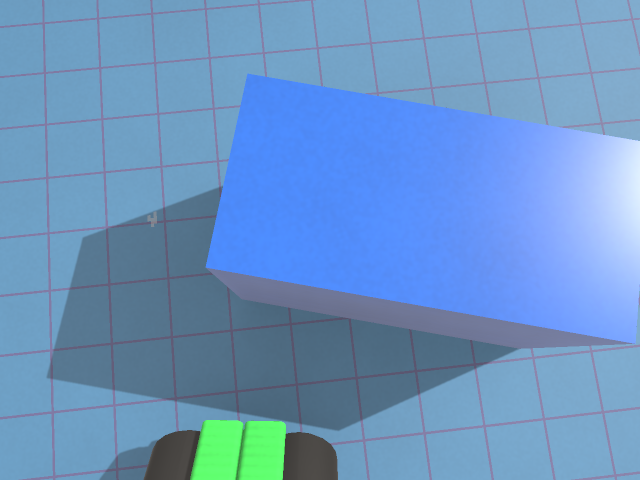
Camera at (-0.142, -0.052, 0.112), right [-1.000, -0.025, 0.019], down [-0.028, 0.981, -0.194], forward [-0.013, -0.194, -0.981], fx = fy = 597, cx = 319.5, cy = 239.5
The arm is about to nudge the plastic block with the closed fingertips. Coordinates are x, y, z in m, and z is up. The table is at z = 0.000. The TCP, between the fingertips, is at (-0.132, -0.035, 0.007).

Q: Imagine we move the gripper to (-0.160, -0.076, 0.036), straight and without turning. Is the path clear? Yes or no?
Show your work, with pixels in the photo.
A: Path of the gripper's tip: (246, 460) to (449, 176)
Height above the table: 0.007 m to 0.036 m
After 0.025 m, a finger hits the plastic block at (366, 305).
Answer: No

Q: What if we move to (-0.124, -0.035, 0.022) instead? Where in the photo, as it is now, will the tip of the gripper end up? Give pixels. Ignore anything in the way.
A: (179, 477)

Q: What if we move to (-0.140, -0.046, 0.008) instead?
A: (295, 391)

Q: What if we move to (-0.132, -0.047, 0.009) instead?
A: (248, 385)
